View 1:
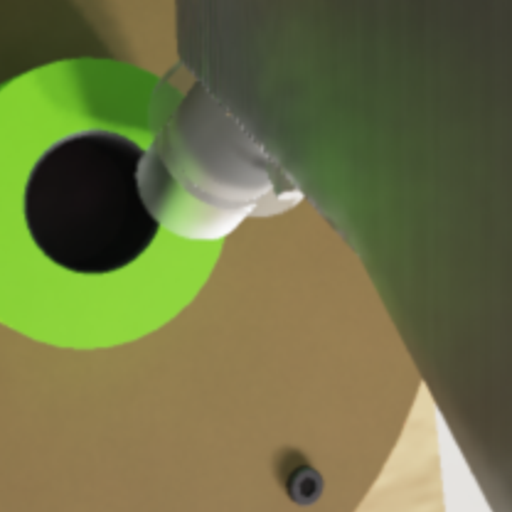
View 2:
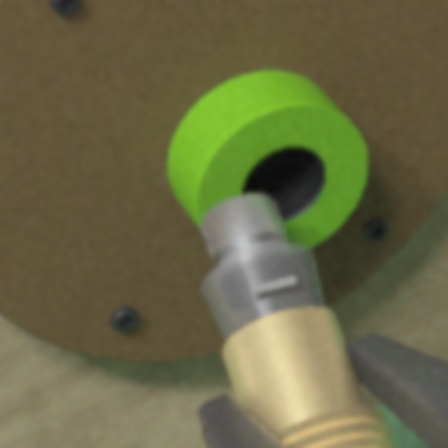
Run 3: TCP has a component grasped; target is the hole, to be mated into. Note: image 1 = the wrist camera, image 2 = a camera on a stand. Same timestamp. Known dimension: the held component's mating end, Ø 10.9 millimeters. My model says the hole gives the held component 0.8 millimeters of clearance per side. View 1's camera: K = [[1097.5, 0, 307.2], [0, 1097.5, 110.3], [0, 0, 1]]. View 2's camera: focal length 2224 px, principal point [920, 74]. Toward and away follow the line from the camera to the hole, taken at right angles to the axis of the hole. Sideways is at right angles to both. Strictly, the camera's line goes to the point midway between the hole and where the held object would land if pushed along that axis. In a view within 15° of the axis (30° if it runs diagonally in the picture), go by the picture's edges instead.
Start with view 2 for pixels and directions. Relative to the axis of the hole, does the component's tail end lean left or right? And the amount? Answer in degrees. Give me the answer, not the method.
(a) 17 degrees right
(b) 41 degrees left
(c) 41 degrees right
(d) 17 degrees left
d
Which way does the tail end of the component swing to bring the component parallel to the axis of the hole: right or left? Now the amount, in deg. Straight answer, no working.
17 degrees right
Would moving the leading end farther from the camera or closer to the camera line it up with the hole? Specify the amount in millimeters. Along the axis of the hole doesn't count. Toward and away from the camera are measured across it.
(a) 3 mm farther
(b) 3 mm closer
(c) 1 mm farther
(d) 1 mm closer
a
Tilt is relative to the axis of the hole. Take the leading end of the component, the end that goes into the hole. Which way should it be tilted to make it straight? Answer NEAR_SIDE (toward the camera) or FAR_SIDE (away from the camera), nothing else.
FAR_SIDE
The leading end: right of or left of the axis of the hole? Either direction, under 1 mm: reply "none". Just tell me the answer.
Left
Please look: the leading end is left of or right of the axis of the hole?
Left
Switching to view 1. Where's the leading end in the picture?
[190, 189]
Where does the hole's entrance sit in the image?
[95, 201]
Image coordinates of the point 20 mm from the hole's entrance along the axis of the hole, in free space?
[172, 203]
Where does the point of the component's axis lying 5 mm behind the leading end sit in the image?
[211, 162]
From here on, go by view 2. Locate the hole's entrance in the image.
[284, 184]
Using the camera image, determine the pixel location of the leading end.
[237, 213]
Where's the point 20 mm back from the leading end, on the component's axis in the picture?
[278, 332]
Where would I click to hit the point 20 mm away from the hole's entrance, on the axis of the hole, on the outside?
[342, 254]
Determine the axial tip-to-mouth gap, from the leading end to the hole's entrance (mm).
3
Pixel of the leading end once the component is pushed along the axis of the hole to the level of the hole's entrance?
[230, 204]
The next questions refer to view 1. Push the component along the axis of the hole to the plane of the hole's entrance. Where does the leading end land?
[180, 189]
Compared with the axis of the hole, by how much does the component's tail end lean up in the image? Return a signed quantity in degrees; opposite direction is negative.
28
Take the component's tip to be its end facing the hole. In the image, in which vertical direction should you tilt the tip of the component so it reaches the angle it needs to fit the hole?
Up
